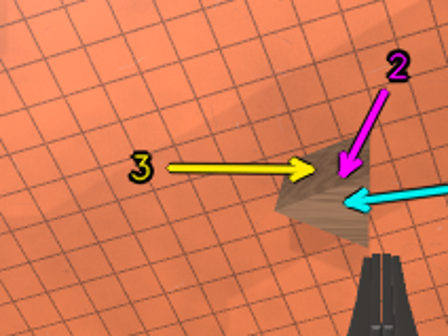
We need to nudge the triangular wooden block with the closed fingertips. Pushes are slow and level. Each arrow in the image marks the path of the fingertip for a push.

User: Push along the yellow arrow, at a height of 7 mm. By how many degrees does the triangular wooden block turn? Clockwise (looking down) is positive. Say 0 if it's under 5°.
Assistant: 0
